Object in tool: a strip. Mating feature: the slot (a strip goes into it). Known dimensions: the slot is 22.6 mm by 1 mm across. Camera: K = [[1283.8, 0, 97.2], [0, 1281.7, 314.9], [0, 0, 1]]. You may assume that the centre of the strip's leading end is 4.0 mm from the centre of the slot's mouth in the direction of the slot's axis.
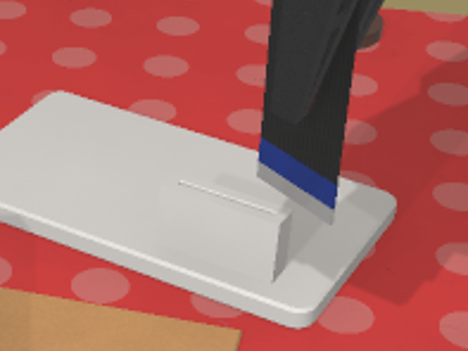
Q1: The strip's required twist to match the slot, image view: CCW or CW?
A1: CCW
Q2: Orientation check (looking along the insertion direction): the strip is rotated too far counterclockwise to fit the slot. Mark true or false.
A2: False
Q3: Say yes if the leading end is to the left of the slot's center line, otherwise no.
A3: no
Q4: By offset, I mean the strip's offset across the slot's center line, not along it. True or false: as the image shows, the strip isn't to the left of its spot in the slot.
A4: True
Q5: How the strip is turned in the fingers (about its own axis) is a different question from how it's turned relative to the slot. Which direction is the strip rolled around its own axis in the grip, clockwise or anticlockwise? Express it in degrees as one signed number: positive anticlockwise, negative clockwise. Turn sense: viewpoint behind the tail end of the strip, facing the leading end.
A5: -19
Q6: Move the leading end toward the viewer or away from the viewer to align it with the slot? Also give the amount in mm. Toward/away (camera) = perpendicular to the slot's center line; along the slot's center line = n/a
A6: 4.7 mm away
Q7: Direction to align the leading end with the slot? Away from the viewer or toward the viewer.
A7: away
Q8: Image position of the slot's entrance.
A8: (226, 197)
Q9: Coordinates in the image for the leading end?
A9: (293, 199)
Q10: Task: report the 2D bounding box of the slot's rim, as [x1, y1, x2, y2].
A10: [178, 180, 274, 214]
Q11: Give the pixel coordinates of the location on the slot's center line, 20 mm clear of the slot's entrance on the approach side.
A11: (233, 115)
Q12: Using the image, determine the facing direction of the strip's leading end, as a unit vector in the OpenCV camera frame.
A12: [0.01, 0.75, 0.66]
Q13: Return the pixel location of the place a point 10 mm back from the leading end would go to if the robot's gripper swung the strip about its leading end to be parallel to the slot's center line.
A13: (299, 158)
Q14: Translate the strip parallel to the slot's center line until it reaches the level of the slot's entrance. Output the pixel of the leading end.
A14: (291, 215)
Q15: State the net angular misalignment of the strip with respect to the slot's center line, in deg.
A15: 3
